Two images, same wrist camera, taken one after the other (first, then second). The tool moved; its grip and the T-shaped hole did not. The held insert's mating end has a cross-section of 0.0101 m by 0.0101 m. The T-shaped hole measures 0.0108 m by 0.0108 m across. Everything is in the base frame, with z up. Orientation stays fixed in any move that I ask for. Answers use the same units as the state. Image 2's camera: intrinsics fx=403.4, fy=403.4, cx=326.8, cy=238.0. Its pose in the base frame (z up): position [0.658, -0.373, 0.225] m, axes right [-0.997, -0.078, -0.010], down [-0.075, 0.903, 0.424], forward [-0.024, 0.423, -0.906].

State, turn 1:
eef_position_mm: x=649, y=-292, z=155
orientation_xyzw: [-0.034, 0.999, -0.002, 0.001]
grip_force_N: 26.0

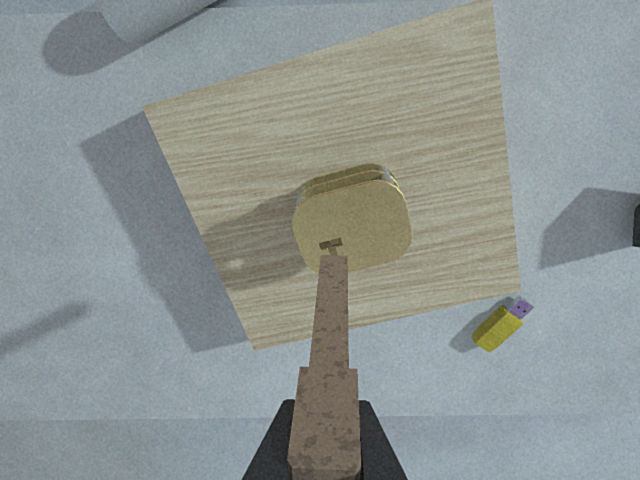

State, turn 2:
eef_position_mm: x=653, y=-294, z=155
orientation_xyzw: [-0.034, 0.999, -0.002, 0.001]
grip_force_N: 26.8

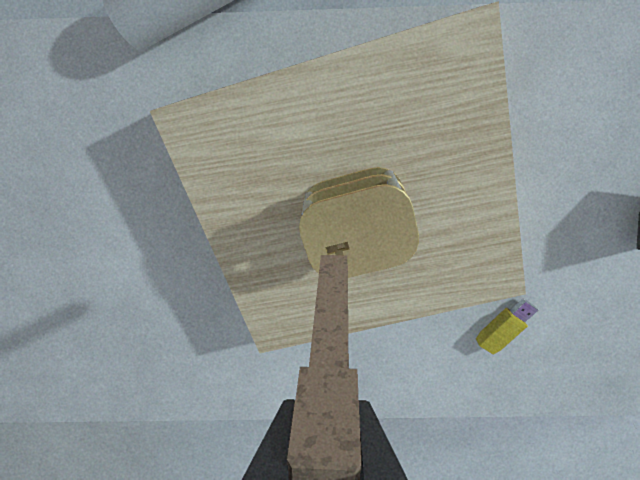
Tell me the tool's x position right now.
653
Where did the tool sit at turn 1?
x=649, y=-292, z=155
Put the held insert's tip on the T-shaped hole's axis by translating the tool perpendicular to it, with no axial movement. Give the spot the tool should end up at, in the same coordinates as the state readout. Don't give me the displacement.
x=649, y=-283, z=155
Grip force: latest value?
26.8 N
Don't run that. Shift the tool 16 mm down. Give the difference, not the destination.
x=0, y=0, z=-16
